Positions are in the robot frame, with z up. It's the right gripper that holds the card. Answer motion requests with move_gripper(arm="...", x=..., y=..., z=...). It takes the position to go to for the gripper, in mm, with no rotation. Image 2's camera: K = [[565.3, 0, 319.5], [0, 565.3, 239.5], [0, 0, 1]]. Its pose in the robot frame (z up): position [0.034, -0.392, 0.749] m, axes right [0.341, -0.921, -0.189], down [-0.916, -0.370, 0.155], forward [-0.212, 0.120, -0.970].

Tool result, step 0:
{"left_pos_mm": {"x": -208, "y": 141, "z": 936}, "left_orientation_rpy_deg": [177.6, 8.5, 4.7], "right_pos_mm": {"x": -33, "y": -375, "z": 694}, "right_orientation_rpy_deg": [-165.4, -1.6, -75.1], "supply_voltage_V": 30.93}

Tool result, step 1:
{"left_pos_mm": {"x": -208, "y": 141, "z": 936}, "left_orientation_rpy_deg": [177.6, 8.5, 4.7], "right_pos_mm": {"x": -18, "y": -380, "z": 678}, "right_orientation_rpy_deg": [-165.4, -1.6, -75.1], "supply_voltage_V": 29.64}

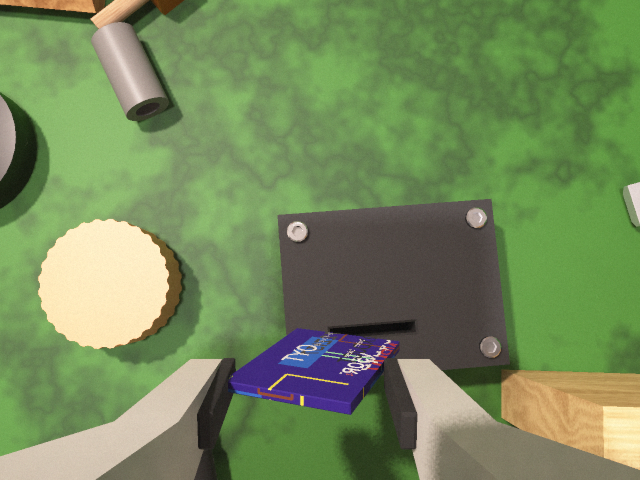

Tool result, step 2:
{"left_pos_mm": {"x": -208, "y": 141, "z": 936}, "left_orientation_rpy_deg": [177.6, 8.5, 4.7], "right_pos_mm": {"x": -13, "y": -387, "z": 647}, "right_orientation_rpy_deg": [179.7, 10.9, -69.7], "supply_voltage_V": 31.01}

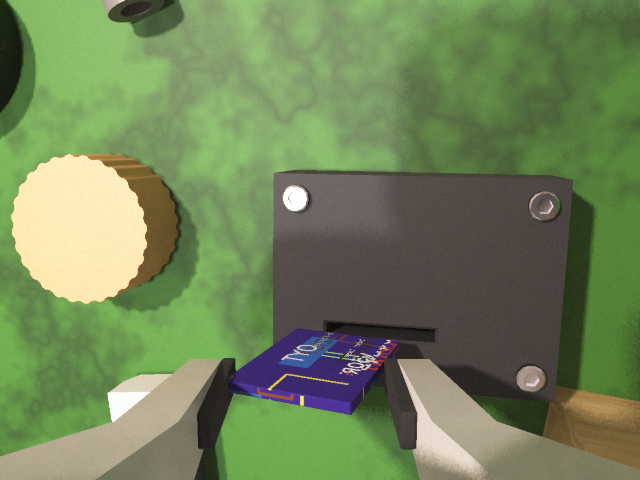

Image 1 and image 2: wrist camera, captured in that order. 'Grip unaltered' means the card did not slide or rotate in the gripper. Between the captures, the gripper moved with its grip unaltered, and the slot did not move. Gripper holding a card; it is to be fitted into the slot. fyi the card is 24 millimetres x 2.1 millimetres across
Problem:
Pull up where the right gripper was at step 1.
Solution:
{"x": -18, "y": -380, "z": 678}
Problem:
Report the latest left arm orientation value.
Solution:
[177.6, 8.5, 4.7]
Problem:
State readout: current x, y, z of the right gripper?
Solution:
{"x": -13, "y": -387, "z": 647}
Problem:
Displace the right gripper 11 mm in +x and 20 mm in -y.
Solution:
move_gripper(arm="right", x=-2, y=-407, z=647)
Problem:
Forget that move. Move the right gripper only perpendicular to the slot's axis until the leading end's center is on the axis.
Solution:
move_gripper(arm="right", x=-11, y=-393, z=647)
